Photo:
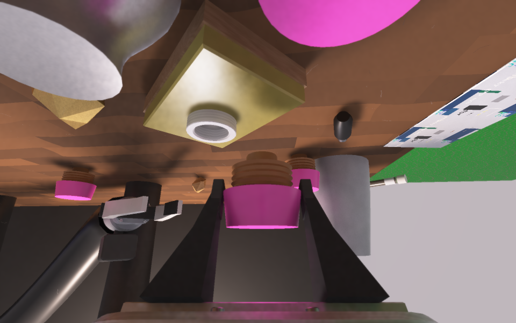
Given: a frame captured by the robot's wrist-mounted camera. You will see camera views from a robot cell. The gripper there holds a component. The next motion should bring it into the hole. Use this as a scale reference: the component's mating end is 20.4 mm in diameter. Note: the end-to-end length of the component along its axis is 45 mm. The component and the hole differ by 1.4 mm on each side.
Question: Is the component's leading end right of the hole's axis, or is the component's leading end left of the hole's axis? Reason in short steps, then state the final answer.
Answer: Tip at (261, 156), hole at (211, 133)
Gap along the axis ≈ 16.6 mm
Pushed straight in, it lands at (261, 133)
Its miss has a component of 50.0 px right
Scale that way ≈ 1.47 px/mm
Offset = 50.0 / 1.47 = 34.0 mm
=> Right
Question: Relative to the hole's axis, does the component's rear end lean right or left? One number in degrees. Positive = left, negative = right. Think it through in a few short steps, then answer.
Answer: Tip at (261, 156)
30 mm back along its center line: (262, 202)
If it were straight, that would be at (262, 202)
The difference has a component of 0.0 px left
At about 1.61 px/mm, that's 0.0 / 1.61 = 0.0 mm
Its rear end leans asin(0.0 / 30) = 0° that way
=> 0
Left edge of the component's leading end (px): (247, 156)
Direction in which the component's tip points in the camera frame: [0.00, -0.95, 0.32]
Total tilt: 0°
